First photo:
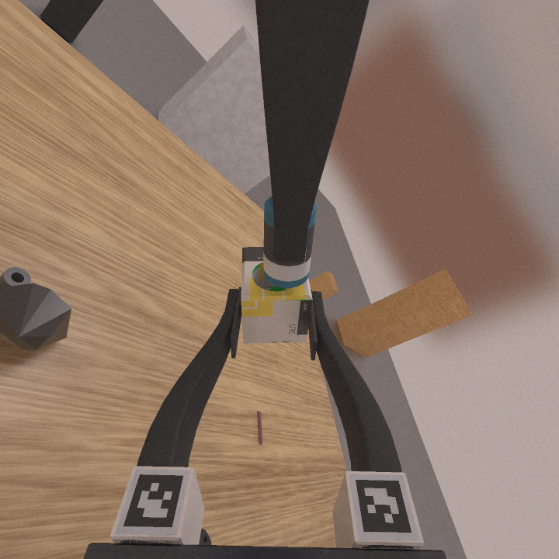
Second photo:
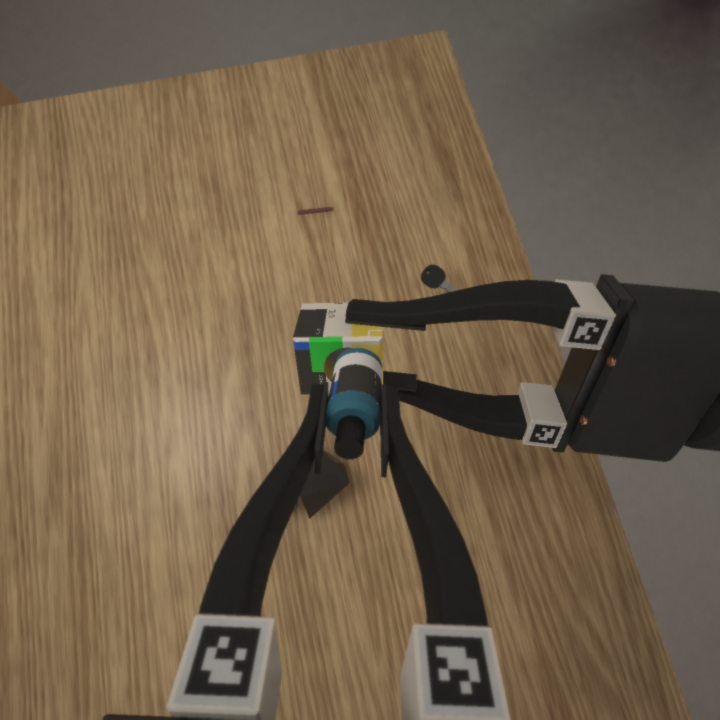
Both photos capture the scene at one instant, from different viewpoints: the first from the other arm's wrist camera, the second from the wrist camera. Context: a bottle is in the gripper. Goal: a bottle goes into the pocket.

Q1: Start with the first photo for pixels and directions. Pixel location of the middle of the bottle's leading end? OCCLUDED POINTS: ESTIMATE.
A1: (285, 276)
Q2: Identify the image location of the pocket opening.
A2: (275, 274)
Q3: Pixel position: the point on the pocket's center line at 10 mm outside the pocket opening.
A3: (276, 258)
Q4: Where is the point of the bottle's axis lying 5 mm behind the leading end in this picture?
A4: (286, 267)
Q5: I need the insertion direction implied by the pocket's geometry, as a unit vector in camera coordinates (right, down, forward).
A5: [-0.04, 0.74, 0.67]
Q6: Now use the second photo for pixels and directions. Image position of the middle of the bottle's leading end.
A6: (359, 364)
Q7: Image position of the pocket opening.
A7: (348, 368)
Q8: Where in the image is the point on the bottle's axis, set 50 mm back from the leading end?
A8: (348, 448)
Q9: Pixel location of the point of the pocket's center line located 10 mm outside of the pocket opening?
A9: (347, 381)
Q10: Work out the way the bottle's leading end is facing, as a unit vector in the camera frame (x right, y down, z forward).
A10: [0.07, -0.58, 0.81]
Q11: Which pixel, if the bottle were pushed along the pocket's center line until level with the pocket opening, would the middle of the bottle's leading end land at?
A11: (359, 360)
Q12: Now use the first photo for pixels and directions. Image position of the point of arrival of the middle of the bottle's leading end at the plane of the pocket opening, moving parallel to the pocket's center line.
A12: (285, 281)
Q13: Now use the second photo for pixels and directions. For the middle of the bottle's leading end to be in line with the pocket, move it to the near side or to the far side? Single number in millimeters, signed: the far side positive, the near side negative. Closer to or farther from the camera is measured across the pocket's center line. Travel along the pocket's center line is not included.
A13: 4.9
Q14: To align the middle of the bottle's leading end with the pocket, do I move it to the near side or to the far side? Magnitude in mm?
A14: Far side, 4.9 mm
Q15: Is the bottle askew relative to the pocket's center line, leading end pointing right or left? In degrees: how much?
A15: Right, 3°
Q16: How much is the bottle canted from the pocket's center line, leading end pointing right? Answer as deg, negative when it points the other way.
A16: 3
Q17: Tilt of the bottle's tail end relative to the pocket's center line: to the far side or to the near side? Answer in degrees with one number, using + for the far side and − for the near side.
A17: 0
